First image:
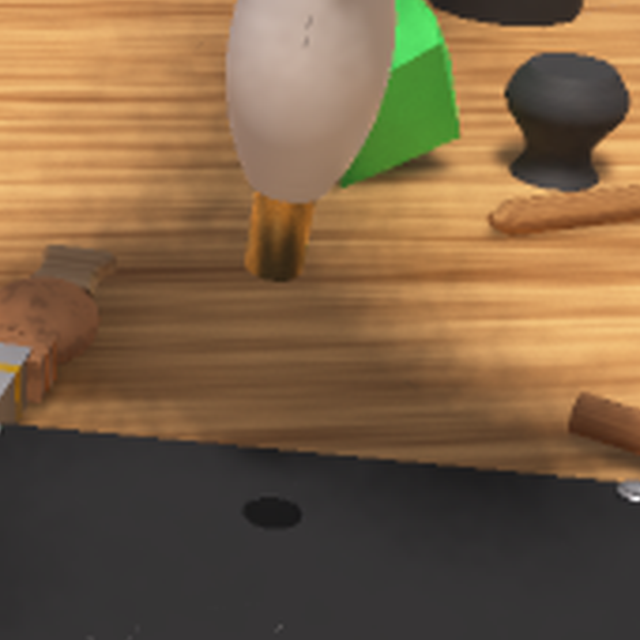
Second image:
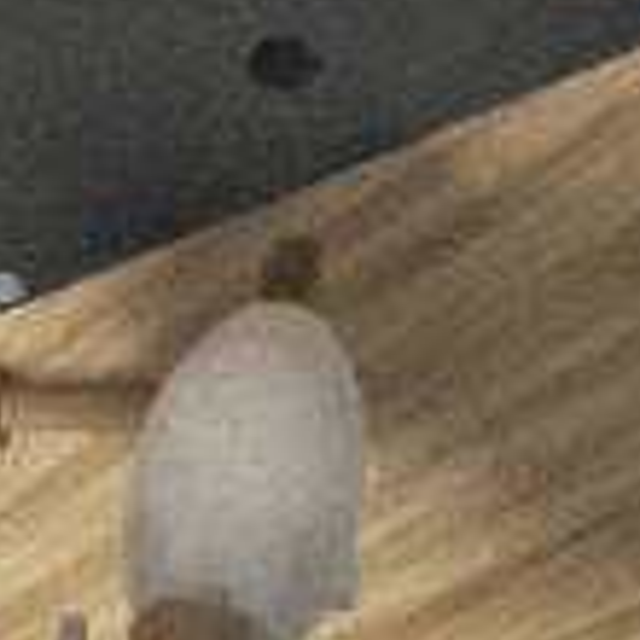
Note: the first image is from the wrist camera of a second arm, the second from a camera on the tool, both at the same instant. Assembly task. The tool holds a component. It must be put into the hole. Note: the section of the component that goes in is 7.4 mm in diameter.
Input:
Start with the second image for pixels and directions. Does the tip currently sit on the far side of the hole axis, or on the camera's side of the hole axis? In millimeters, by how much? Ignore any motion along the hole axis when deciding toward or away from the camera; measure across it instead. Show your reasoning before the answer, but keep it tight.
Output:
The second image: tip at [302, 264], hole at [284, 64]
The first image: tip at [273, 266], hole at [272, 512]
Let g be the gap along the axis, d the offset away from the second image's camera, and s the offset to the right in the second image
s ≈ 3.4 mm
In the second image it looks 19.2 mm out along the axis: 0.54 g + 0.84 d - 0.02 s = 19.2
In the first image it looks 30.3 mm out along the axis: 0.84 g + 0.46 d + 0.3 s = 30.3
Solving: g = 34.4 mm, d = 0.8 mm
Answer: far side, 0.8 mm

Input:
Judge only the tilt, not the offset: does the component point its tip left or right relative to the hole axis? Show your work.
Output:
Tip at [302, 264]
30 mm back along its center line: [244, 495]
If it were straight, that would be at [288, 512]
The difference has a component of 45.4 px left
At about 12.64 px/mm, that's 45.4 / 12.64 = 3.6 mm
Its rear end leans asin(3.6 / 30) = 7° that way, so its tip points right
Answer: right
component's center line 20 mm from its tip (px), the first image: [298, 120]
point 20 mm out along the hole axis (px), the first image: [284, 381]
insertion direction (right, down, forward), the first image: [-0.06, 0.86, 0.51]
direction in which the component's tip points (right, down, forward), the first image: [-0.13, 0.79, 0.60]
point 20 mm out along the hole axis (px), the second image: [275, 167]
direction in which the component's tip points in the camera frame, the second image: [0.24, -0.48, 0.84]
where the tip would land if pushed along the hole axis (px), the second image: [312, 70]
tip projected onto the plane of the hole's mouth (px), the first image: [254, 501]
